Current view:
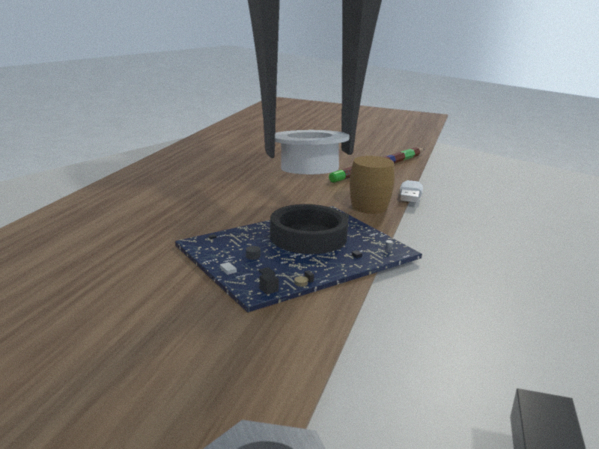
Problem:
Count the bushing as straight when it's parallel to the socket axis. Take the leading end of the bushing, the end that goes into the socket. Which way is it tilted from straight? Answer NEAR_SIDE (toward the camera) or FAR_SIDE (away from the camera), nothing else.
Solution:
NEAR_SIDE
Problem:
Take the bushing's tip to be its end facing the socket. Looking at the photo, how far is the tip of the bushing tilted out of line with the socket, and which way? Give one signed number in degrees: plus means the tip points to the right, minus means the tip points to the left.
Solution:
3°
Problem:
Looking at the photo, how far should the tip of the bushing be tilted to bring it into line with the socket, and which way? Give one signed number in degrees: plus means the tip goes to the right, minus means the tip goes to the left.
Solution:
-3°
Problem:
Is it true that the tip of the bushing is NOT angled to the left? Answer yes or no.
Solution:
yes
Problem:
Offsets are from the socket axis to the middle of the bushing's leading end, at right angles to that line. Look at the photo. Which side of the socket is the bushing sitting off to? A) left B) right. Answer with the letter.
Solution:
A
